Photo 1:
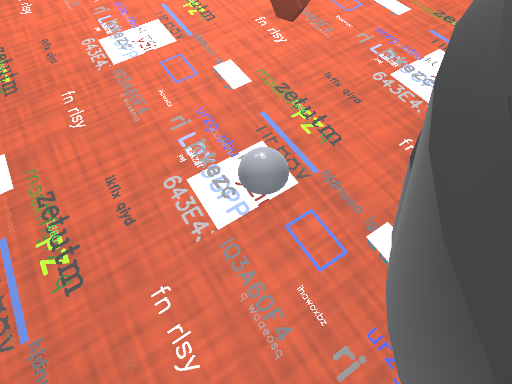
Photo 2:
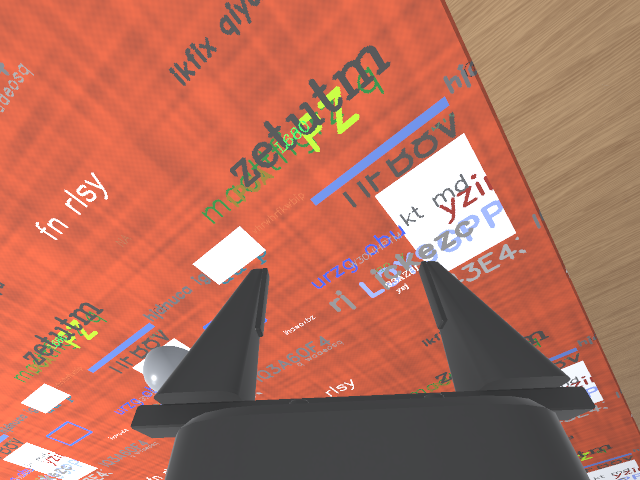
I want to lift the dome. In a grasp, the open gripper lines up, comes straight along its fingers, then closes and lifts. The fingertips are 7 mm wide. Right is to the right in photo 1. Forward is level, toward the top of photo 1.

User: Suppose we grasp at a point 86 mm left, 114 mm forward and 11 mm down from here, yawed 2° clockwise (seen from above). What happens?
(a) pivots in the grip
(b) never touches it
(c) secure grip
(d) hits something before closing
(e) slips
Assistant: e
